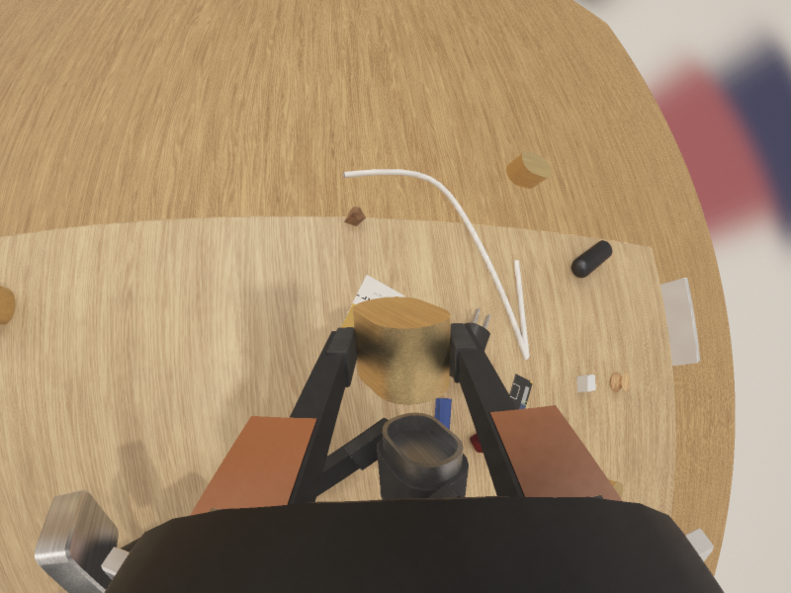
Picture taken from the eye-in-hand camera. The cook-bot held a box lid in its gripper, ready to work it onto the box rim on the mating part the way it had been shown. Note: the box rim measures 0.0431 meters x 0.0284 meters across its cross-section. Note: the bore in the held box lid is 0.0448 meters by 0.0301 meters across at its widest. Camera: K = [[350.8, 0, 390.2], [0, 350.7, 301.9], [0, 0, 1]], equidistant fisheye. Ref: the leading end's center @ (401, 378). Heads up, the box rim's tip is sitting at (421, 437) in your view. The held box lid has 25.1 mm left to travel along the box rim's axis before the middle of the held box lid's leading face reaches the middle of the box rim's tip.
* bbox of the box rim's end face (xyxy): [382, 412, 463, 467]
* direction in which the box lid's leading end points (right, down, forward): [0.04, 0.96, 0.26]
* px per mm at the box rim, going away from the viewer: 1.3
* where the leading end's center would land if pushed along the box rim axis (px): (403, 423)
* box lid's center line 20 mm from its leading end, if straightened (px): (400, 337)

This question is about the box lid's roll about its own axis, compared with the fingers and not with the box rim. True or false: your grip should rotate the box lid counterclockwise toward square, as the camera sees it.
False

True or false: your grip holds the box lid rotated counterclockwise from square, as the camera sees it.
True

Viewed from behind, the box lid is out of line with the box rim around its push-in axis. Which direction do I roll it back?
Clockwise

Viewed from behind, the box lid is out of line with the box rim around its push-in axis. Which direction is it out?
Counterclockwise

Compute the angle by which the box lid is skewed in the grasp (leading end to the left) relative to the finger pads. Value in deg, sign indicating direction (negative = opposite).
0

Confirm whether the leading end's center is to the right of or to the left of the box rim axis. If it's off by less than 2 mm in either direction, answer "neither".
left

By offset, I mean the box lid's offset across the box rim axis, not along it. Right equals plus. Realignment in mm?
8.3 mm

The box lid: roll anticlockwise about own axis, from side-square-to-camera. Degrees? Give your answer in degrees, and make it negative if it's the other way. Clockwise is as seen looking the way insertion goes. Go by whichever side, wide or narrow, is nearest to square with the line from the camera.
+29

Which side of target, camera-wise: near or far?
Far.

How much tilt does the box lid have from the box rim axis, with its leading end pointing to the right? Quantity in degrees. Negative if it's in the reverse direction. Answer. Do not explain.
0
